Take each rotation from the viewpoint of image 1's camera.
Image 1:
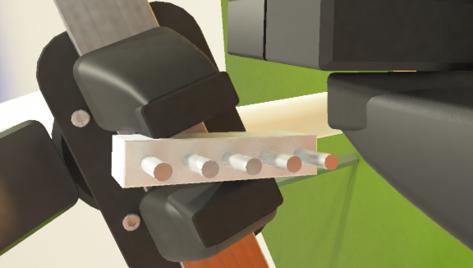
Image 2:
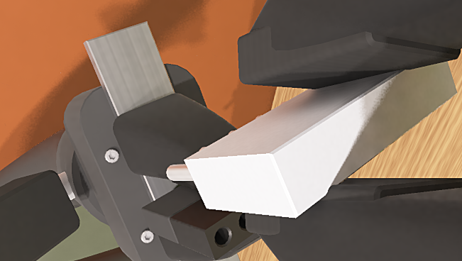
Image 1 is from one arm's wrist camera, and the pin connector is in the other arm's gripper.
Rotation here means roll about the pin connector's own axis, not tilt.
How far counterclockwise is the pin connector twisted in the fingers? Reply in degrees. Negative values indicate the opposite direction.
-25.1
